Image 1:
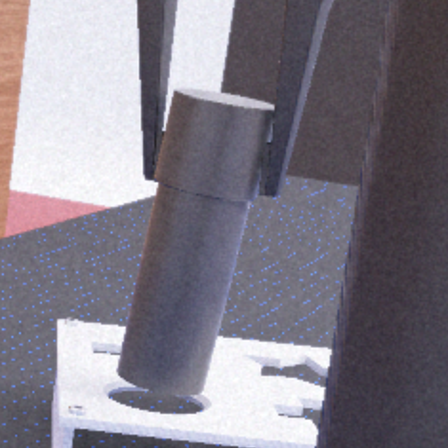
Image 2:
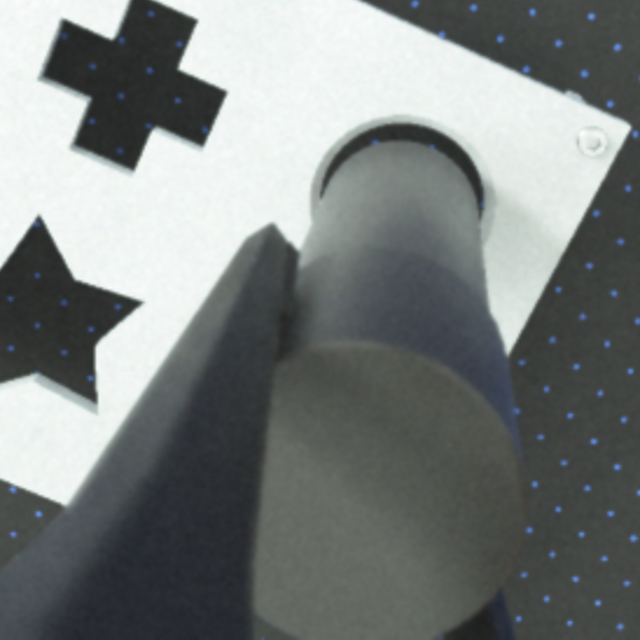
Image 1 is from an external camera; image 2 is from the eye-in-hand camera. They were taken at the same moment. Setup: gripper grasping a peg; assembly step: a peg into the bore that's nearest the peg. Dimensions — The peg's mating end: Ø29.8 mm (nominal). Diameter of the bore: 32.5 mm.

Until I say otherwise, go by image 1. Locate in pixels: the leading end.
(160, 379)
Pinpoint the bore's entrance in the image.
(156, 396)
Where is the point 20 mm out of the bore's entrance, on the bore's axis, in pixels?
(165, 339)
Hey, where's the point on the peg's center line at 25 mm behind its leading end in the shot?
(176, 308)
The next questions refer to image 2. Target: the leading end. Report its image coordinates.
(399, 217)
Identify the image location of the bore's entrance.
(402, 205)
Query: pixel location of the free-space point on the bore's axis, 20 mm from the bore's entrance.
(403, 244)
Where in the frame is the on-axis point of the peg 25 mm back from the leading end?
(392, 261)
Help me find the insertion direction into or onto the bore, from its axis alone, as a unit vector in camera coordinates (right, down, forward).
[0.03, -0.22, 0.97]
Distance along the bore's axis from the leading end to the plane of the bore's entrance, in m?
0.006 m
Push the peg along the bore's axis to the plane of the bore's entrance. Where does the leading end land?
(399, 206)
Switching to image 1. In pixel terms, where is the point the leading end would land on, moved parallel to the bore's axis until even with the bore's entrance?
(157, 396)
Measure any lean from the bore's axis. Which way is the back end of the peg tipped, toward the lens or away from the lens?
Toward the lens
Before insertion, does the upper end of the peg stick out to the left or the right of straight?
right
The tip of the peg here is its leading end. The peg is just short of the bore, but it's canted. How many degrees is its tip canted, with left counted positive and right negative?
+4.4°
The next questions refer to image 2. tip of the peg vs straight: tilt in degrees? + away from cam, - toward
+3.8°
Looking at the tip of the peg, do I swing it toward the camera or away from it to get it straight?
Toward
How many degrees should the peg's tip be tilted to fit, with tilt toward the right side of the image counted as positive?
-2.7°
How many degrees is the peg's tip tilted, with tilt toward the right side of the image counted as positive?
2.7°
